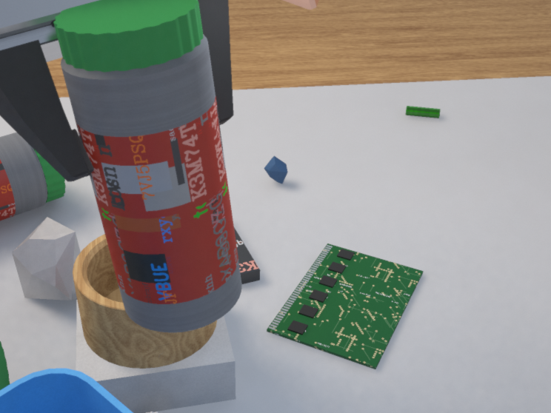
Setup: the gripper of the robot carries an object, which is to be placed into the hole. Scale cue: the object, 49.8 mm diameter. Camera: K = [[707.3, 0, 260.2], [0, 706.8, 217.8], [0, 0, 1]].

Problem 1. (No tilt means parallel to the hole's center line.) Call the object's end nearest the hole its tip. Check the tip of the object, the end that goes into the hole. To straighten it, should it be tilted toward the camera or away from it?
Away from it
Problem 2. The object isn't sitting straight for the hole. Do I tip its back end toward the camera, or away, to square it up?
Toward
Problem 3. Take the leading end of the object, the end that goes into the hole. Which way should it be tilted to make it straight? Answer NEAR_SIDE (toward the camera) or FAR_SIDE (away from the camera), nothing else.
FAR_SIDE
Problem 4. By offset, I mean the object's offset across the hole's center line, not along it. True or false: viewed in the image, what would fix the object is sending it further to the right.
False
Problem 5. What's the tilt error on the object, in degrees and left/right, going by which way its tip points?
6° right
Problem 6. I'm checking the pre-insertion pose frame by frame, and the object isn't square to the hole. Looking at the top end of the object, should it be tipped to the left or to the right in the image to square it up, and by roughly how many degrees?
To the right, about 6°
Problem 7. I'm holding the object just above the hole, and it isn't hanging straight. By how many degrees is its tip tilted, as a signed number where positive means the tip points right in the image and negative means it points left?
6°
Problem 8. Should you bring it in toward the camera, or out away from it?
Out away from it
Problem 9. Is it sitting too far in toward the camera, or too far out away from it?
Too far in toward the camera
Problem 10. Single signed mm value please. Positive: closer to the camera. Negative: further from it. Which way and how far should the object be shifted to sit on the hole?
-28.4
